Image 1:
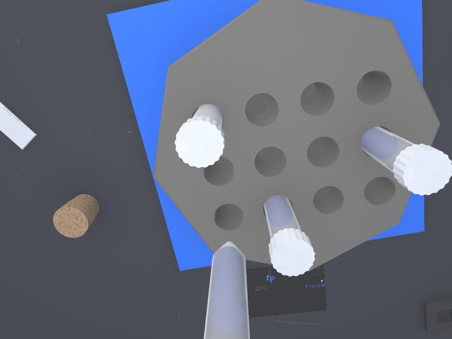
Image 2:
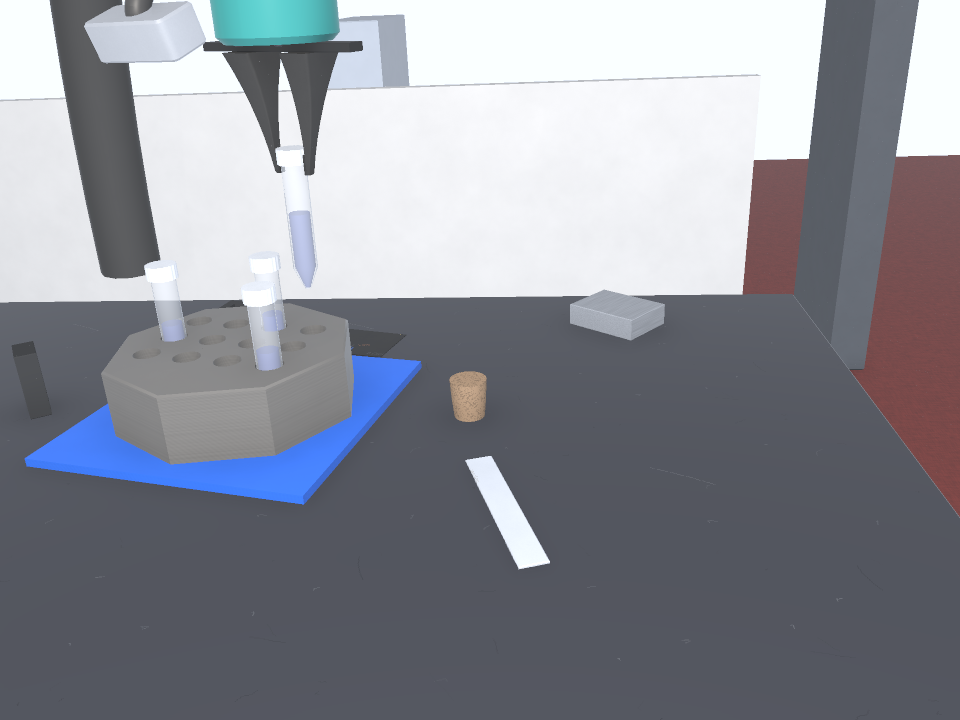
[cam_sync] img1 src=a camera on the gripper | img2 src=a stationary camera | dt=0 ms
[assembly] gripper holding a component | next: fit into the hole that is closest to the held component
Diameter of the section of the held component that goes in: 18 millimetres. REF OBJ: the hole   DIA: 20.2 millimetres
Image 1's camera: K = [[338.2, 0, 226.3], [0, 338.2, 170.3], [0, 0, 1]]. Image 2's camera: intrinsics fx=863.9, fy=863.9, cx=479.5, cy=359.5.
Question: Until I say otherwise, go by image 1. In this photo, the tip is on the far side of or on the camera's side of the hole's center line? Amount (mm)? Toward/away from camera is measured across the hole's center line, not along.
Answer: Far side, 0.9 mm
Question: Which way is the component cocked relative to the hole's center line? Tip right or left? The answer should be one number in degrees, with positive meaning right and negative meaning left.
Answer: 0
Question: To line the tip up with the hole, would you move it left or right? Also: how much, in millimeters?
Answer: Left, 0.5 mm
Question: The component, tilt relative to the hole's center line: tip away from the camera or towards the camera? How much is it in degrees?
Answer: 0°
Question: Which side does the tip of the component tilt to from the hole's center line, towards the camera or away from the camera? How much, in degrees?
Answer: 0°
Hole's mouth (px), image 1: (228, 217)
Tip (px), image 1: (229, 244)
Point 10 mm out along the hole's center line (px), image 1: (228, 224)
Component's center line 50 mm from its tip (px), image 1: (227, 304)
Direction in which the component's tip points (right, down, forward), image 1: [0.02, -0.33, 0.95]
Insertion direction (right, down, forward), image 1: [0.01, -0.33, 0.95]
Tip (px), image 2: (308, 287)
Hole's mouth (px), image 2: (313, 329)
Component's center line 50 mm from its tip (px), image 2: (300, 222)
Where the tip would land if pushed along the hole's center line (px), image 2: (313, 329)
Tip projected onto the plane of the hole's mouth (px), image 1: (229, 218)
